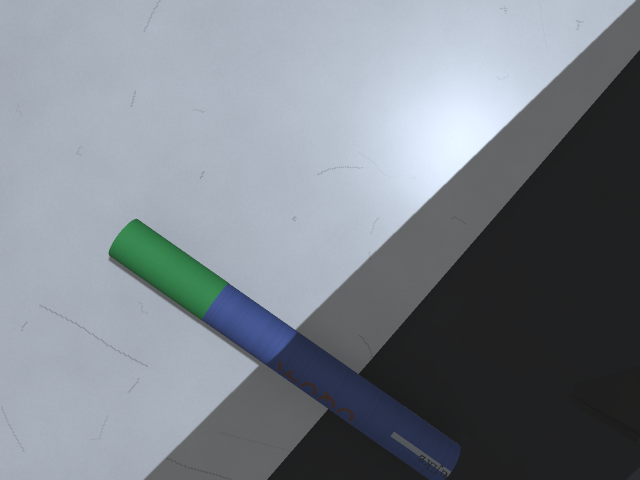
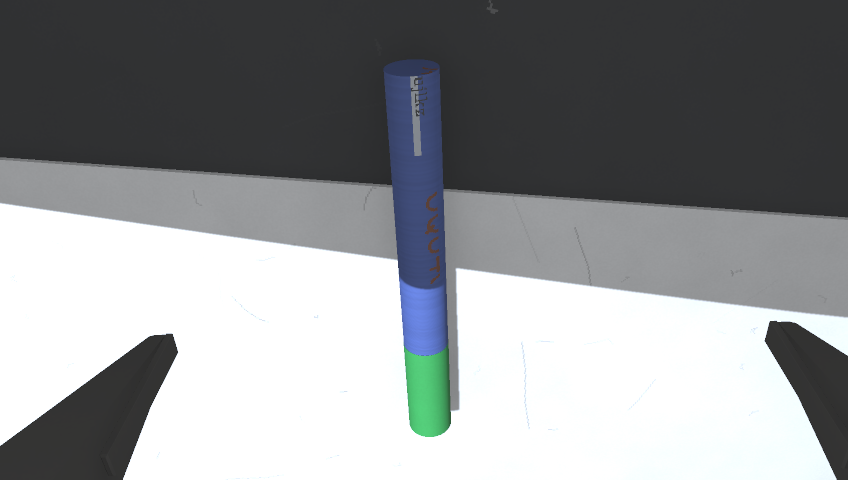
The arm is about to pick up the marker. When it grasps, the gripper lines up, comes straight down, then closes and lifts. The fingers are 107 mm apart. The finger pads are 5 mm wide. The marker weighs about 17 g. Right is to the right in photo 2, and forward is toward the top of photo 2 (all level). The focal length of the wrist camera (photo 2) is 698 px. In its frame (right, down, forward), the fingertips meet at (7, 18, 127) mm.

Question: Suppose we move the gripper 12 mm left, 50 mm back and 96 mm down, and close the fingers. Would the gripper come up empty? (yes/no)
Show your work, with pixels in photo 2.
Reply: Open fingertips: (262, 273) and (579, 265)
Their height above the table: 8 mm
Way in: clear.
The fingers overlap it by 8 mm from their tips.
Width at the pads: 15 mm
Once gripped, the pads press on it head-on.
Weight: about 17 g
Center of mass: (422, 272), 1 mm horizontally from the middle of where it's gripped
The pads can hold that.
Answer: no
